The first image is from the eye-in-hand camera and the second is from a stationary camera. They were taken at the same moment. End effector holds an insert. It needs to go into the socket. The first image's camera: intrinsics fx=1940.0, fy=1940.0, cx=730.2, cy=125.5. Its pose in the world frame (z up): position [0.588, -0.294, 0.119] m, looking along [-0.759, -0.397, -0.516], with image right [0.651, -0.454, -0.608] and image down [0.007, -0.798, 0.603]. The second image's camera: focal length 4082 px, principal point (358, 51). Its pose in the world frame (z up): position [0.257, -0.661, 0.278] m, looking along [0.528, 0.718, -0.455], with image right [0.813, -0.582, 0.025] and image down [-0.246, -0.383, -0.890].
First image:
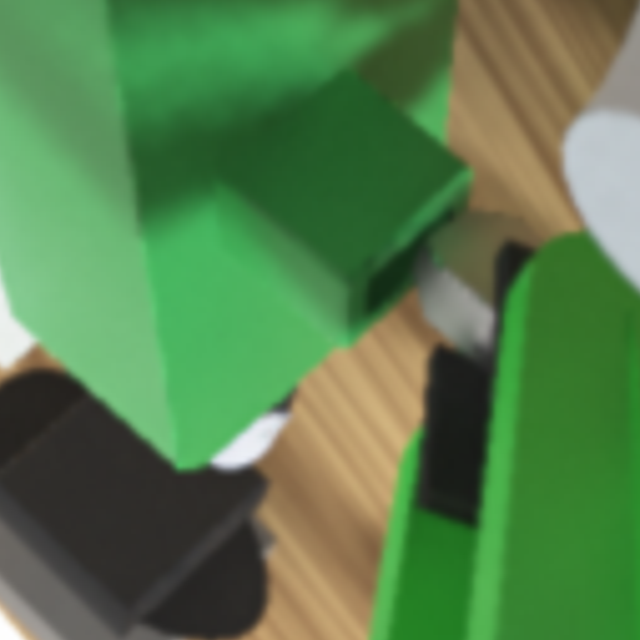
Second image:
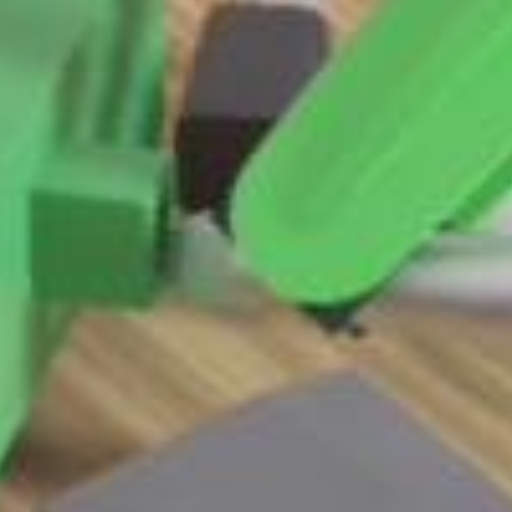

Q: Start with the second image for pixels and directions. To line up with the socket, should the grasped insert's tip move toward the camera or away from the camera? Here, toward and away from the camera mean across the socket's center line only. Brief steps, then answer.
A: The second image: leading end at (170, 253), socket at (163, 232)
The first image: leading end at (441, 239), socket at (410, 261)
Let g be the gap along the axis, d the offset away from the second image's camera, and s the offset downward in the second image
s ≈ 2.1 mm
In the second image it looks 1.0 mm out along the axis: 0.98 g + 0.21 d = 1.0
In the first image it looks -2.7 mm across the axis (down is positive): -0.8 d - 0.6 s = -2.7
Solving: g = 0.6 mm, d = 1.8 mm
Answer: toward
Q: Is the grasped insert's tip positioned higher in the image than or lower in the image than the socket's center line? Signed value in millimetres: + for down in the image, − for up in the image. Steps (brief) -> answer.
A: Leading end at (170, 253), socket at (163, 232)
Gap along the axis ≈ 0.6 mm
Pushed straight in, it lands at (164, 252)
Its miss has a component of 19.6 px down in the image
Scale that way ≈ 9.51 px/mm
Offset = 19.6 / 9.51 = 2.1 mm
Answer: 2.1
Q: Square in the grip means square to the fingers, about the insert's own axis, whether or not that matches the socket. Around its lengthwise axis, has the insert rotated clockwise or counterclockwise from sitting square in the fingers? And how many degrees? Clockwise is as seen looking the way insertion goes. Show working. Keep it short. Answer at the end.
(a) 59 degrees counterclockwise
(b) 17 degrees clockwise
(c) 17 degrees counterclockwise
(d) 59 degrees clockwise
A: Across its leading end, its midline runs from (169, 278) to (171, 228)
Square in the fingers, that would run from (167, 279) to (173, 227)
So it's rolled about 17° counterclockwise
Answer: c
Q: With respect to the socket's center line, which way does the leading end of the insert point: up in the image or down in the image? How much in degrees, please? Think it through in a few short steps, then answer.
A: Leading end at (170, 253)
30 mm back along its center line: (448, 285)
If it were straight, that would be at (449, 289)
The difference has a component of 3.1 px up in the image
At about 9.62 px/mm, that's 3.1 / 9.62 = 0.3 mm
Its back end leans asin(0.3 / 30) = 1° that way, so its leading end points down in the image
Answer: down, 1 degree
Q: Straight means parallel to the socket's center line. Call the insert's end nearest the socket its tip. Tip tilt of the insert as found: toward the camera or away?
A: As found, the tip is tilted 2° away from the camera.
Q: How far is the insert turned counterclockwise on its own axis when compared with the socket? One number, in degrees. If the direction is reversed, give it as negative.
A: -14
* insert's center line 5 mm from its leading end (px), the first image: (490, 282)
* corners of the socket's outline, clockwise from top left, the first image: (368, 279), (453, 202), (448, 245), (367, 320)
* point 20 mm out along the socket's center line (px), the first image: (614, 429)
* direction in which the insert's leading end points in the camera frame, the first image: [-0.75, -0.63, 0.21]
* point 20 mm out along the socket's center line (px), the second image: (349, 256)
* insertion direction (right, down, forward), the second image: [-0.98, -0.12, 0.17]
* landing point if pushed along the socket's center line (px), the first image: (435, 234)
